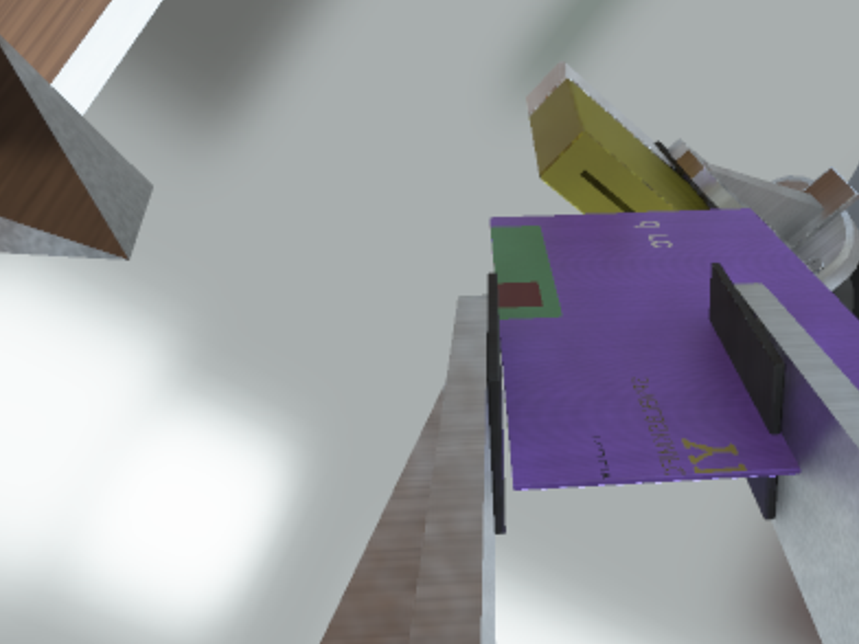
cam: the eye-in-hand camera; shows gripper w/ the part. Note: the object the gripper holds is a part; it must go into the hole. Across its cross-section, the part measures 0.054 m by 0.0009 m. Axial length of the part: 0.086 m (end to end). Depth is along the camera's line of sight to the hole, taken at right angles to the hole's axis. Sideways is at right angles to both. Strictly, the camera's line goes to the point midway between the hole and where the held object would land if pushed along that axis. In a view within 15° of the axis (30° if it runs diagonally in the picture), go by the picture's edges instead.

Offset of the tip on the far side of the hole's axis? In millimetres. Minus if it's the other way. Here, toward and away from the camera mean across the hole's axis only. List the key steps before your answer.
Tip at [621, 214], hole at [669, 245]
Gap along the axis ≈ 11.2 mm
Pushed straight in, it lands at [613, 191]
Its miss has a component of 70.5 px nearer to the camera
Scale that way ≈ 3.96 px/mm
Offset = 70.5 / 3.96 = 17.8 mm
Answer: -17.8
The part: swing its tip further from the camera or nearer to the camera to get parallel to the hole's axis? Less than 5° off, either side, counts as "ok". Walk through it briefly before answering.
If it were straight, the part would be seen about 29° from end-on
It's seen about 22° from end-on
Its tail end leans 29 - 22 = 7° nearer to the camera, so its tip points further from the camera
Answer: Nearer
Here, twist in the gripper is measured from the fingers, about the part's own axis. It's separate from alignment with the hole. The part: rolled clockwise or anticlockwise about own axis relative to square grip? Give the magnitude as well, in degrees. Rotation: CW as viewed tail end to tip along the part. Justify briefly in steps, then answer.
Across its tip, its midline runs from [496, 218] to [743, 210]
Square in the fingers, that would run from [496, 221] to [743, 208]
So it's rolled about 1° clockwise
Answer: Clockwise, 1°
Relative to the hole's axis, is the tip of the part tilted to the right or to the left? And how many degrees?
Left, 4°
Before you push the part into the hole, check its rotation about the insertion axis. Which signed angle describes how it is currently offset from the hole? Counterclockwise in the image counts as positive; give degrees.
+43°
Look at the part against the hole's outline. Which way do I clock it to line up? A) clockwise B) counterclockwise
A
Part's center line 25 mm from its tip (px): [645, 261]
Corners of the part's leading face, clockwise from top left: [496, 216], [743, 208], [743, 212], [496, 221]
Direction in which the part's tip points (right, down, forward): [-0.08, -0.30, 0.95]
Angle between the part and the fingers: 2°
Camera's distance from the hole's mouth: 19.7 cm
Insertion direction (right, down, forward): [-0.06, -0.42, 0.91]
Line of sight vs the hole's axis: 32°
